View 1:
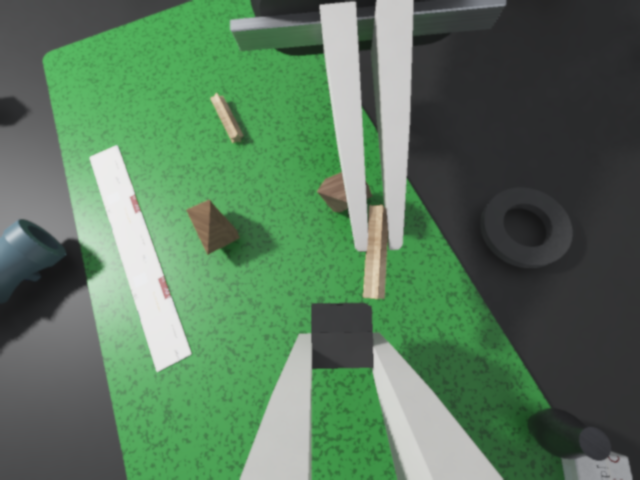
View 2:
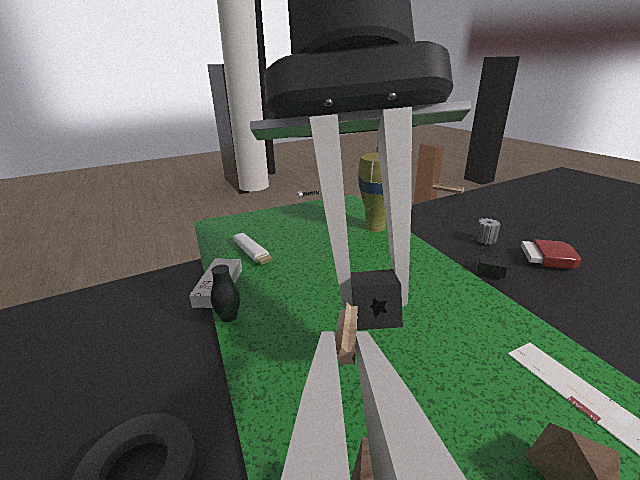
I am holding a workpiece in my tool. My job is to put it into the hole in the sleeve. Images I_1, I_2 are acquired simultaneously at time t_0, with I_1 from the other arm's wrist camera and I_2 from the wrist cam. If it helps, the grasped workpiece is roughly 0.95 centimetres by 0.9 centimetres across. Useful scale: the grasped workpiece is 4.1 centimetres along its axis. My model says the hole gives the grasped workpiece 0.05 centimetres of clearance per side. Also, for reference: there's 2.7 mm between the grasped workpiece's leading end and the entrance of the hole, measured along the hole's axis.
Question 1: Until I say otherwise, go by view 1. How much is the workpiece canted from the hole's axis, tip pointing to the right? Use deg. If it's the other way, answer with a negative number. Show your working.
Tip at (373, 297)
30 mm back along its center line: (376, 230)
If it were straight, that would be at (370, 230)
The difference has a component of 6.2 px to the right
At about 2.24 px/mm, that's 6.2 / 2.24 = 2.8 mm
Its back end leans asin(2.8 / 30) = 5° that way, so its tip points to the left
Final answer: -5
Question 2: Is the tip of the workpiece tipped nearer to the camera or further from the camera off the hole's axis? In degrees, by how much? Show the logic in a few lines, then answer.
If it were straight, the workpiece would be seen about 87° from end-on
It's seen about 89° from end-on
Its back end leans 89 - 87 = 2° further from the camera, so its tip points nearer to the camera
Final answer: Nearer, 2 degrees
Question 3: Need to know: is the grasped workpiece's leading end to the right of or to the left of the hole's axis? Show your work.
Tip at (373, 297), hole at (339, 304)
Gap along the axis ≈ 2.7 mm
Pushed straight in, it lands at (373, 304)
Its miss has a component of 33.8 px to the right
Scale that way ≈ 2.29 px/mm
Offset = 33.8 / 2.29 = 14.8 mm
Final answer: Right
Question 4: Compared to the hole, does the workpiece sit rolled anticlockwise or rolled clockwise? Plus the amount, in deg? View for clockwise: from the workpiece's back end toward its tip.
Clockwise, 5 degrees
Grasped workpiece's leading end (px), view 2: (349, 310)
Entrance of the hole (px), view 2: (377, 307)
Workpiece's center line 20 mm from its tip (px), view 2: (347, 331)
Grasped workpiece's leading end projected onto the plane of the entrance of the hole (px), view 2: (349, 308)
